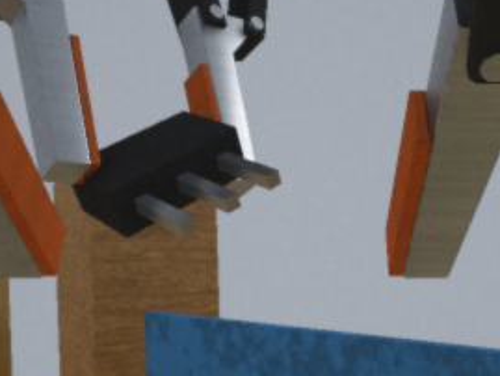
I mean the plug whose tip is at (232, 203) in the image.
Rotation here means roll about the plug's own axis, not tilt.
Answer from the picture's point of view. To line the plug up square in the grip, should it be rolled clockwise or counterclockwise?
clockwise

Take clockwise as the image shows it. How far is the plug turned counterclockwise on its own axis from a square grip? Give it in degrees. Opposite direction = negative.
+31

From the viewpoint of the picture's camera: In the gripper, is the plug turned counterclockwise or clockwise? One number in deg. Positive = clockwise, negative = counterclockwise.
-31

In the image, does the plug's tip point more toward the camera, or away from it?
toward

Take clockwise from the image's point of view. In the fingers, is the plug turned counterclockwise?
yes
